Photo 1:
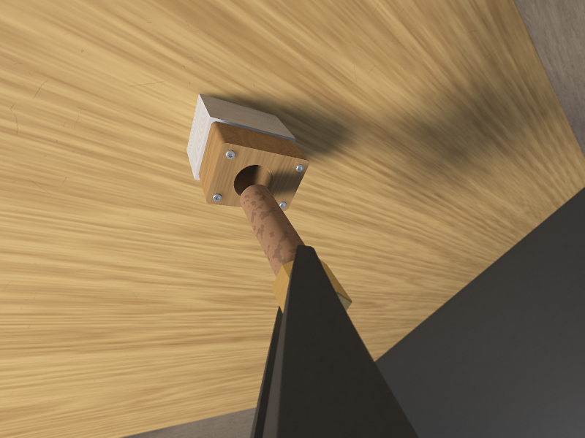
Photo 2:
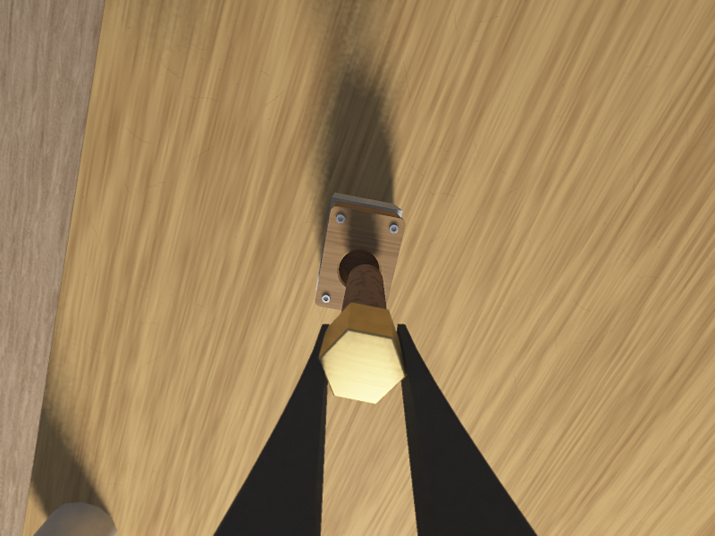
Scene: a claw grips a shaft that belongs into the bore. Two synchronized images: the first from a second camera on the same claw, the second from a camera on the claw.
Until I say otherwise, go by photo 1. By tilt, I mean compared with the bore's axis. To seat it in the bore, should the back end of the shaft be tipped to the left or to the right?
left
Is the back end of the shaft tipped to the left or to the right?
right
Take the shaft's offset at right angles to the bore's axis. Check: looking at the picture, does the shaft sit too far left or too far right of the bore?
Too far left
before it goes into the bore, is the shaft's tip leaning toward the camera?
no
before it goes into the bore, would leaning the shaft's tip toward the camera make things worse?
no
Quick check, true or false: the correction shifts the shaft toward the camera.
True
